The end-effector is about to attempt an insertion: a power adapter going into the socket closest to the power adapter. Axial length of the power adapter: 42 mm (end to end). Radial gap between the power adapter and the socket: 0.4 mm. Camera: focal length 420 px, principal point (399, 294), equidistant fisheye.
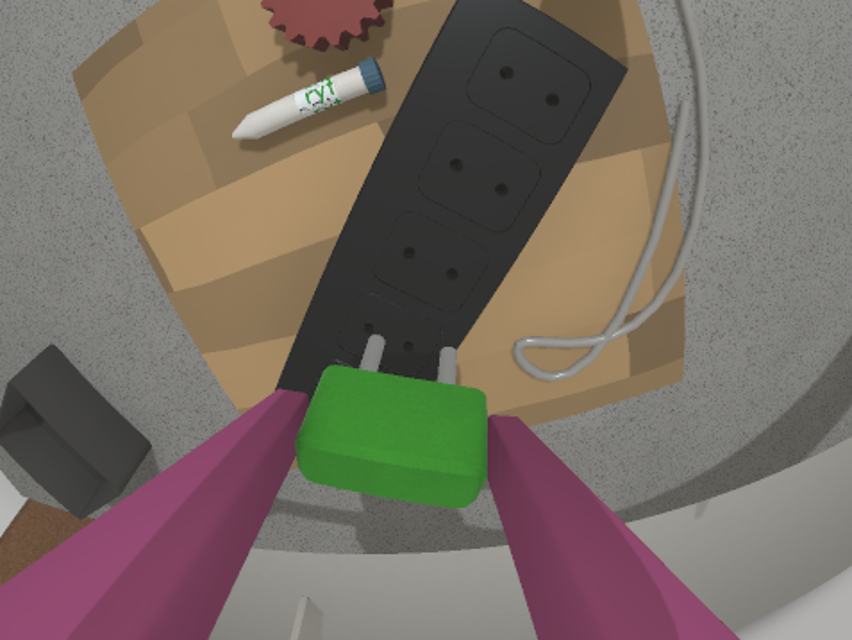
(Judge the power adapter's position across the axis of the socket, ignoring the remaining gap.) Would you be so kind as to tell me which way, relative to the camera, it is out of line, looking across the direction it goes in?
Toward the camera

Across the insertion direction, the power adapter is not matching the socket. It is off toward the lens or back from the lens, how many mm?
Toward the lens, 2 mm.

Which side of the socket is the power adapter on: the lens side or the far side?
the lens side

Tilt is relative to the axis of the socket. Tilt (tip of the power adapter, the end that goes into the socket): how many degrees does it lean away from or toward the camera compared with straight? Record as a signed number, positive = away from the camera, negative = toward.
-5°

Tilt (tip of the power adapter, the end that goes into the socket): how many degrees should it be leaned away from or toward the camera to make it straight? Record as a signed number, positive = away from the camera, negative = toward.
5°

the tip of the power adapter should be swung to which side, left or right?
left

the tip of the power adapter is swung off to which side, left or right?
right

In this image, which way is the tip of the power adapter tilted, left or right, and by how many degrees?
Right, 3 degrees

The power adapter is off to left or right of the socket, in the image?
Left

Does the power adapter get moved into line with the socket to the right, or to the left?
right

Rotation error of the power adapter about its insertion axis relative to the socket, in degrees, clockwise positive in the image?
-20

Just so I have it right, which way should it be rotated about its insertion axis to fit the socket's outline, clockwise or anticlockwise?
Clockwise
